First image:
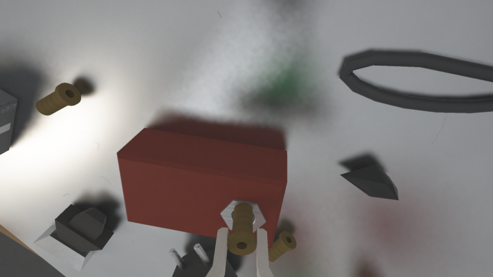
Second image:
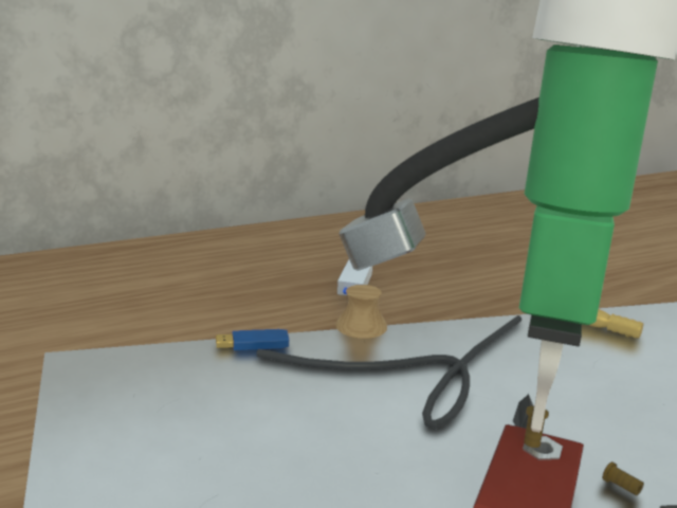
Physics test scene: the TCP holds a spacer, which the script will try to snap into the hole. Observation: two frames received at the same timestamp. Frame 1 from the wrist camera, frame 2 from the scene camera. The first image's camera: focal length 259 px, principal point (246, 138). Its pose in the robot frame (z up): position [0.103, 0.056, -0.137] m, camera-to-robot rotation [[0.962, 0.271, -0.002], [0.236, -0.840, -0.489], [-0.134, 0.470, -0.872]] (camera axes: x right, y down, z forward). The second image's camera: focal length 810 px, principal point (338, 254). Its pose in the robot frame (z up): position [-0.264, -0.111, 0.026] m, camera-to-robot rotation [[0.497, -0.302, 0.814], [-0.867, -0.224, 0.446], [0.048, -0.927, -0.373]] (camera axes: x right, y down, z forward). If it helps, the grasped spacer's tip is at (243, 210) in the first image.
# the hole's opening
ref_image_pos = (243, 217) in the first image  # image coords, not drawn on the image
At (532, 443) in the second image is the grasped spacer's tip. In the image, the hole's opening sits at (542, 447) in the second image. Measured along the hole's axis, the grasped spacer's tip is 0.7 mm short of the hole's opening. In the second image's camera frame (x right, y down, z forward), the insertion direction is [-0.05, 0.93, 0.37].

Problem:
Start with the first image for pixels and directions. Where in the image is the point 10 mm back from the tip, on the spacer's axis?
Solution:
(242, 227)
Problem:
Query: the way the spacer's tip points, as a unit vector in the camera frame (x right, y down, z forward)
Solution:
[0.02, -0.49, 0.87]
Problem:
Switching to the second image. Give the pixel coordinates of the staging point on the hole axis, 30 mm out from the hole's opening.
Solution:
(550, 398)
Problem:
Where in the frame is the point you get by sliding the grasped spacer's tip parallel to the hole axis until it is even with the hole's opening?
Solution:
(532, 444)
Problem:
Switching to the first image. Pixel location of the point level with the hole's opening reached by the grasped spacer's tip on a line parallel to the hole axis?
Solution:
(243, 209)
